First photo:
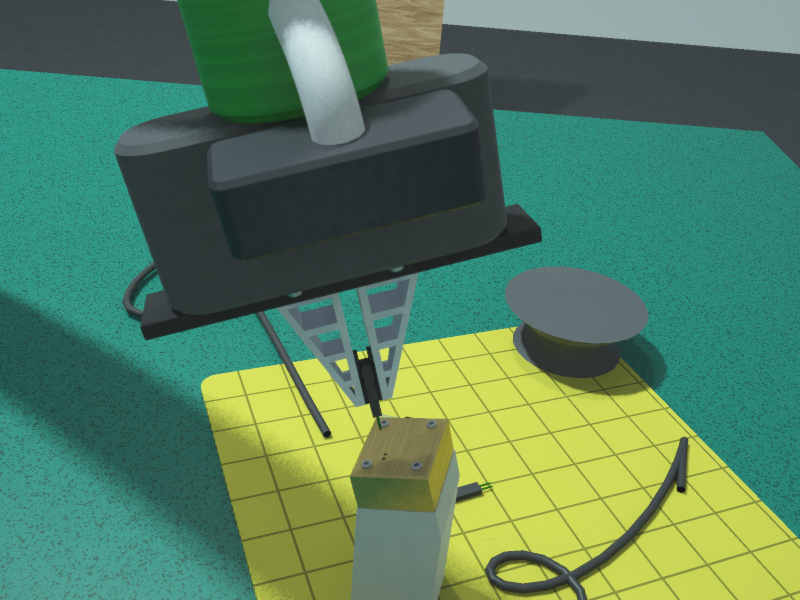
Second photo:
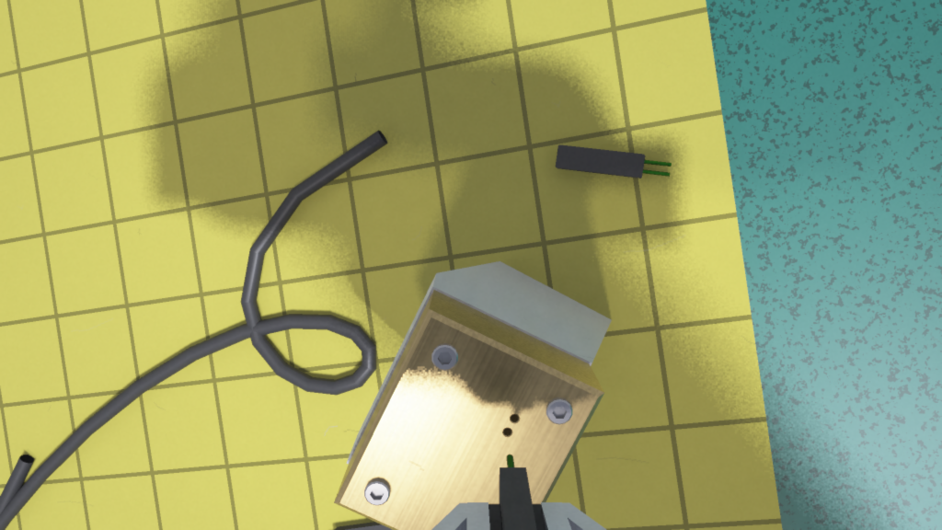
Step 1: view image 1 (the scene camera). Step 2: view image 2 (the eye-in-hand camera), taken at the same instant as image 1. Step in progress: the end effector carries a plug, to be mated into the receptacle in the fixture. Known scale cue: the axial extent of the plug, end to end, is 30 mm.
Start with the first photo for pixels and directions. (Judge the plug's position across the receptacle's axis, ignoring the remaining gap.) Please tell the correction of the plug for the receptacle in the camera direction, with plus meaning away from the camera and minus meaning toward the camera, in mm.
-1 mm

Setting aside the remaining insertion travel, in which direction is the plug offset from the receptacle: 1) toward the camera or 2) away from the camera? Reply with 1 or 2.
2

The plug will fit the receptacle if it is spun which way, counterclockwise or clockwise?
clockwise

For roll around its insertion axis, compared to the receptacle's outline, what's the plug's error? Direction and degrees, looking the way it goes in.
Counterclockwise 26.1°

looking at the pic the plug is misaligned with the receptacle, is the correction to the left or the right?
to the left

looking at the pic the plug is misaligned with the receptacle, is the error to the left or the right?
to the right
